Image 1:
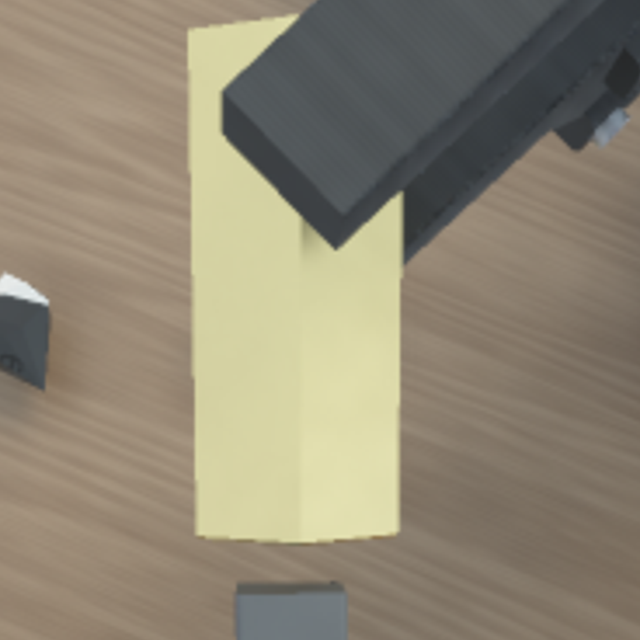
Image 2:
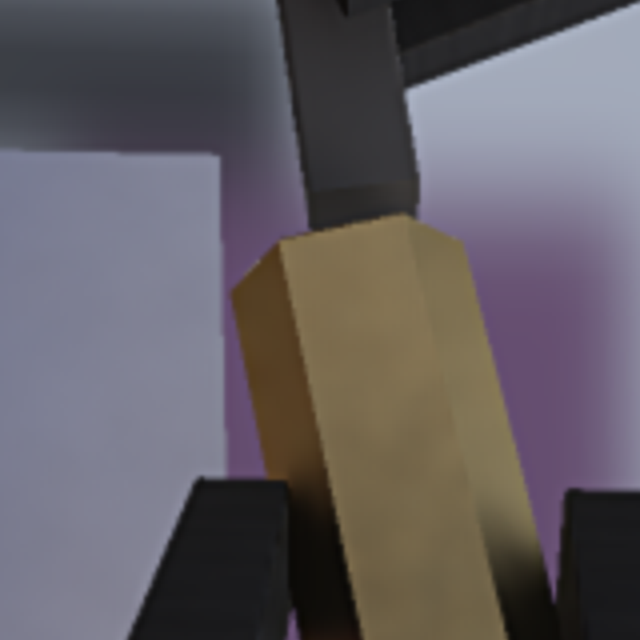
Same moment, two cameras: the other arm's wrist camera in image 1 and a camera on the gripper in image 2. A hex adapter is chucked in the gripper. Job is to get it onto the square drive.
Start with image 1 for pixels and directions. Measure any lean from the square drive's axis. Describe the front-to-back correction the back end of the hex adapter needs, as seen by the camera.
Leaning away from the camera
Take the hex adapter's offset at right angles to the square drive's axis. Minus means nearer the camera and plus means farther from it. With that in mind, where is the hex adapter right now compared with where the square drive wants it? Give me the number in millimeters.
+2.2 mm
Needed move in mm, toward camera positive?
2.2 mm
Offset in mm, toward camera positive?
-2.2 mm
